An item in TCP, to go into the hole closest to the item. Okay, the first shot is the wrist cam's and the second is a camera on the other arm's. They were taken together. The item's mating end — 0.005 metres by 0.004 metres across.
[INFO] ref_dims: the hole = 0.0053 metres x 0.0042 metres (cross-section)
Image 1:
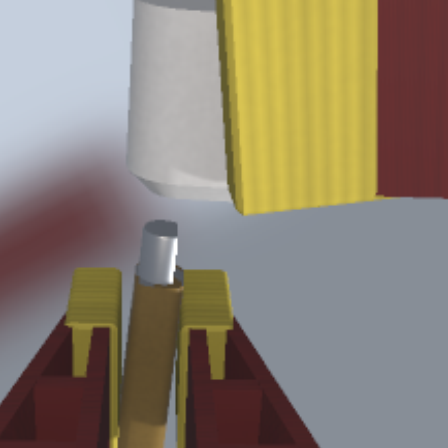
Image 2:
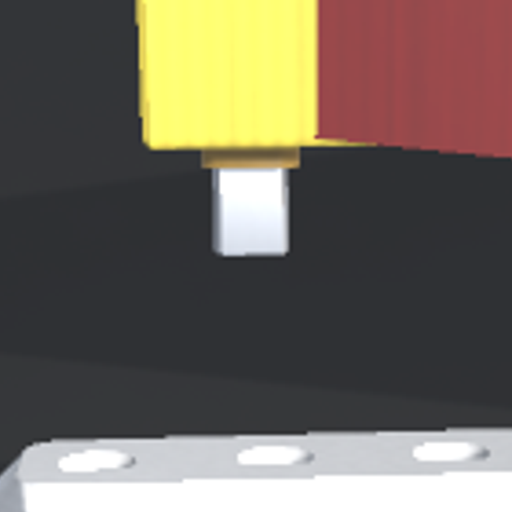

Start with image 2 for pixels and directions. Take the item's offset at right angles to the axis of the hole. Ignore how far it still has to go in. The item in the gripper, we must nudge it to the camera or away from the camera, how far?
To the camera, 3.2 mm.
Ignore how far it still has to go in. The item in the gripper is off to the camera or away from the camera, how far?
Away from the camera, 3.2 mm.
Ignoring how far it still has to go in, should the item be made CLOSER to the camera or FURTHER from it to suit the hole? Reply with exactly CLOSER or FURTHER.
CLOSER
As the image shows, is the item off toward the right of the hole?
No
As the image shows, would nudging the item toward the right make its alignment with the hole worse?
No
